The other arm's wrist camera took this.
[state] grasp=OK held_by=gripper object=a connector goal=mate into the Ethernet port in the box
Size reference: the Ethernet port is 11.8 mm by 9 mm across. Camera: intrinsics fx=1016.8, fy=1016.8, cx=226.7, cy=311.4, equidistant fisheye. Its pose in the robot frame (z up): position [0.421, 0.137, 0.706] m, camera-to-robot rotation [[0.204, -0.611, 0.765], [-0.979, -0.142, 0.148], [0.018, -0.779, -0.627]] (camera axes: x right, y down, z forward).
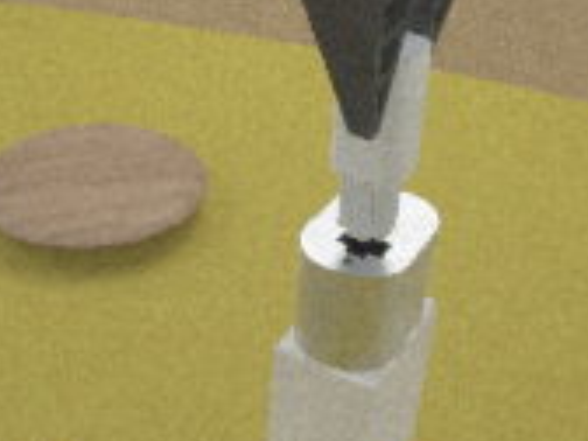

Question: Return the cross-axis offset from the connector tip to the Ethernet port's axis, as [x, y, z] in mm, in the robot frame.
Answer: [0.0, 0.1, 0.0]

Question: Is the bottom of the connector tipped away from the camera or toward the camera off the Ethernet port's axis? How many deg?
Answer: 0.0°

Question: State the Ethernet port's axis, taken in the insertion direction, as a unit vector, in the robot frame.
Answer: [0.00, 0.00, -1.00]

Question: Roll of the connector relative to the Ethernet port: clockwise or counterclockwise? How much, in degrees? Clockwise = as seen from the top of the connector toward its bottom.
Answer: Hard to tell from this view: somewhere between 17.0° clockwise and 11.0° counterclockwise. I'd look again from closer, or from another side.

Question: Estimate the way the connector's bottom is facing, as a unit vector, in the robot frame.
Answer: [0.00, 0.00, -1.00]

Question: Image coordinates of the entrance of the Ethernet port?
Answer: (364, 242)

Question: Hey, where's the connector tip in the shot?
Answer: (366, 227)

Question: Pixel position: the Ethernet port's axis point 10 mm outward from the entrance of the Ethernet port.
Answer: (368, 204)

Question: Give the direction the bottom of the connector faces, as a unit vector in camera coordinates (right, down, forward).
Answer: [-0.02, 0.78, 0.63]

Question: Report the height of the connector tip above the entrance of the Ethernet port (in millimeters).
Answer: 4.2 mm

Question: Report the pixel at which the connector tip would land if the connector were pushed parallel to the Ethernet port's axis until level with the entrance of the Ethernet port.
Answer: (364, 242)

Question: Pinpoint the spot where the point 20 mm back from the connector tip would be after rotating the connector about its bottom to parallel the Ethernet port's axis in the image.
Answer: (375, 147)
